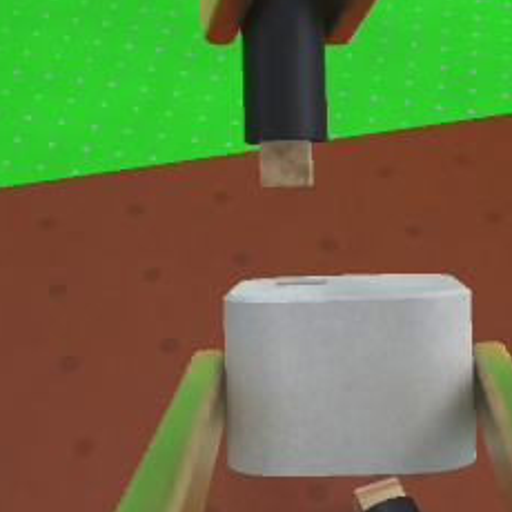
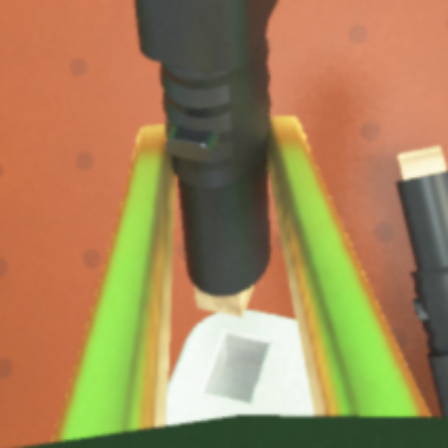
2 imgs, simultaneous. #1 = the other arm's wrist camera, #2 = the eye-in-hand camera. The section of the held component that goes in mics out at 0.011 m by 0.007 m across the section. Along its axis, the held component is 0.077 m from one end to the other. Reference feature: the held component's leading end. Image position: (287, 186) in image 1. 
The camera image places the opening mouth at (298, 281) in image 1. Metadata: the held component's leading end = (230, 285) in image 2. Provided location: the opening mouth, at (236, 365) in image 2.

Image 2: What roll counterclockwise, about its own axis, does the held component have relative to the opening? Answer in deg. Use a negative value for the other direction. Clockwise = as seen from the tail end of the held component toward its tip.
-1
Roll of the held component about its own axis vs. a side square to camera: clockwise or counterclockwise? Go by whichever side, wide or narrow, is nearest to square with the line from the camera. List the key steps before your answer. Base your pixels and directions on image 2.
Across its tip, its midline runs from (209, 281) to (252, 290)
Square to the camera, that would run from (208, 287) to (252, 284)
So it's rolled about 21° clockwise
=> Clockwise
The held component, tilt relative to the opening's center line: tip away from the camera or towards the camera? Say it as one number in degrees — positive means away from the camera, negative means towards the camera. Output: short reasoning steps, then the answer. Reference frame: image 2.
Tip at (230, 285)
50 mm back along its center line: (211, 15)
If it were straight, that would be at (211, 15)
The difference has a component of 0.0 px towards the camera
At about 4.65 px/mm, that's 0.0 / 4.65 = 0.0 mm
Its tail end leans asin(0.0 / 50) = 0° that way
=> 0
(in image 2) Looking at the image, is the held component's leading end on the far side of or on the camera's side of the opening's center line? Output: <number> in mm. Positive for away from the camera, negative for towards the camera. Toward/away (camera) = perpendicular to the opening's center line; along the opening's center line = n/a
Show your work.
Image 2: tip at (230, 285), opening at (236, 365)
Image 1: tip at (287, 186), opening at (298, 281)
Let g be the gap along the axis, d the offset away from image 2's camera, and s the offset to the right in image 2
s ≈ -0.1 mm
In image 2 it looks 11.2 mm out along the axis: 0.61 g + 0.8 d = 11.2
In image 1 it looks 13.9 mm out along the axis: 1.0 g + 0.07 d + 0.02 s = 13.9
Solving: g = 13.7 mm, d = 3.6 mm
=> +3.6
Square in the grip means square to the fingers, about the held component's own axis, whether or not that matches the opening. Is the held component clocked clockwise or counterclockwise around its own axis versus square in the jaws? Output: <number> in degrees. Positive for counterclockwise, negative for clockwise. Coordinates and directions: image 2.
-21
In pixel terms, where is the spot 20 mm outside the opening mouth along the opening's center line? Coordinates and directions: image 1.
(294, 141)
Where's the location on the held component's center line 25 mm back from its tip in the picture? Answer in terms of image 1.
(282, 15)
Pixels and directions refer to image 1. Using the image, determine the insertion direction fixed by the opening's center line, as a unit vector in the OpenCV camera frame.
[0.03, 1.00, -0.02]
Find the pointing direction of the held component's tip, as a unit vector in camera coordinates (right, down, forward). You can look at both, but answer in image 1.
[0.03, 1.00, -0.02]
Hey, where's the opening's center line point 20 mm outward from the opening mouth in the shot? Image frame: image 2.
(230, 275)
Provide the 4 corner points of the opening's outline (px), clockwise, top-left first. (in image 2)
(225, 330), (269, 340), (249, 401), (203, 390)
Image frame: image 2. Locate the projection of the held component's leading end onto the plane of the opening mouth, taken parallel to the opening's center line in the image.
(235, 345)
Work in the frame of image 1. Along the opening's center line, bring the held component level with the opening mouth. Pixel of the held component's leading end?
(290, 280)
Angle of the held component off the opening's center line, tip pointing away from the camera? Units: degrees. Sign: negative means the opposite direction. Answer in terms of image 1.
0
